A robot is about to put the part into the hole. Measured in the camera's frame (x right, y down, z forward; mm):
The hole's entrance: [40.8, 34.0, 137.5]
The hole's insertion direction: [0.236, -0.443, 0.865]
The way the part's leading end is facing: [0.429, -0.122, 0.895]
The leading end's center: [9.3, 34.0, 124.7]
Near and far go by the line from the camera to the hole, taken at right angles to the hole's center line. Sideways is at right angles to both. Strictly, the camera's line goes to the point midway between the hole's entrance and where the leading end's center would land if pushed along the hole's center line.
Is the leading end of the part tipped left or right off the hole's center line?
Right
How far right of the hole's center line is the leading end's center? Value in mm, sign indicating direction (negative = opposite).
-27.9
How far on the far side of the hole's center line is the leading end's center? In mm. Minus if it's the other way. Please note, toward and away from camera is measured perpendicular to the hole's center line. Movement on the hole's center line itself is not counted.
-6.0
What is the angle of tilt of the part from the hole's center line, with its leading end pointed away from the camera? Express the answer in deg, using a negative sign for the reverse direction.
18
